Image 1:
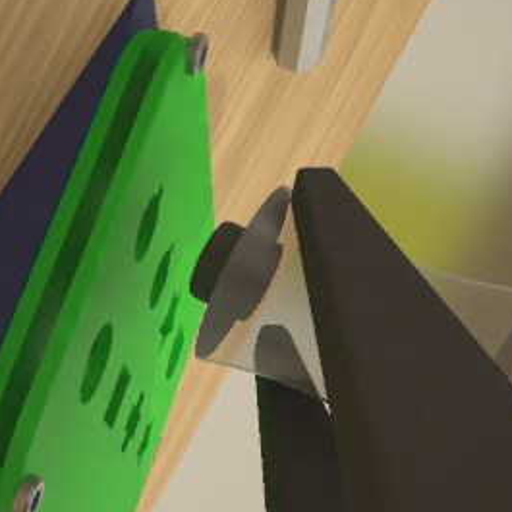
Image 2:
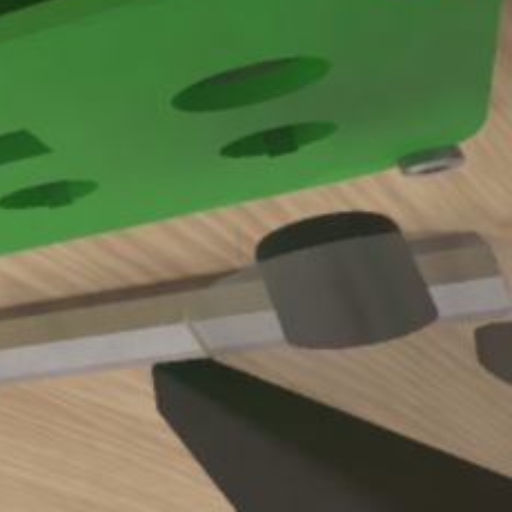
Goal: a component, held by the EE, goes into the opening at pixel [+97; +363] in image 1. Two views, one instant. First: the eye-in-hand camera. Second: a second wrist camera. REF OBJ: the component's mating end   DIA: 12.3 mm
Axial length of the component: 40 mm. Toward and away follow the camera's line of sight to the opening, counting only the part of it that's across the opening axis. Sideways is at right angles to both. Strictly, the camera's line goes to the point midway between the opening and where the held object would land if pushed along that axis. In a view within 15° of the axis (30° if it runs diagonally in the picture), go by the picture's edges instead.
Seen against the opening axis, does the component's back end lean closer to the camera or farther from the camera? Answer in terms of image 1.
Closer

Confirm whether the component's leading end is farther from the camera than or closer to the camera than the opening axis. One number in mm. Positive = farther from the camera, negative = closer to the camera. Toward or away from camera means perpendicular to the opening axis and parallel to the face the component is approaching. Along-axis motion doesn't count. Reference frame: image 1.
4.7

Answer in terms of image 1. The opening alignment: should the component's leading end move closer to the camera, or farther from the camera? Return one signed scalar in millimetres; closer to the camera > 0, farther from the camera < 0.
4.7

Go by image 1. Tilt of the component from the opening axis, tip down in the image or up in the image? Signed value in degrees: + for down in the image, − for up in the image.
-10

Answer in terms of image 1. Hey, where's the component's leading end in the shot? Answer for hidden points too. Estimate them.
(208, 257)

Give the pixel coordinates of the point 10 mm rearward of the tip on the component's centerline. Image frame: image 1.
(271, 287)

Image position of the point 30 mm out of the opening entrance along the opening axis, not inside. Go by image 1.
(306, 433)

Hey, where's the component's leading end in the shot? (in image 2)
(323, 237)

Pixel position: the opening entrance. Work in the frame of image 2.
(249, 86)

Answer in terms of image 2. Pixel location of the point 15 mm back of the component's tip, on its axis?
(390, 399)

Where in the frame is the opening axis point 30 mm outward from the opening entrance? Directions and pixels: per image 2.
(392, 462)

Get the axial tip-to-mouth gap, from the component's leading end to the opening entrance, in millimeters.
10.3 mm

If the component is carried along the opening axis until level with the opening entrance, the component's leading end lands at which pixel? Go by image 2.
(283, 133)

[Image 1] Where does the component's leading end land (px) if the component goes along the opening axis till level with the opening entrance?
(142, 239)

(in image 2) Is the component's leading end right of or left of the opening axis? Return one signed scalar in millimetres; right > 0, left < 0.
1.1

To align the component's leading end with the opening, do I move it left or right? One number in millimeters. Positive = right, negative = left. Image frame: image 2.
-1.1
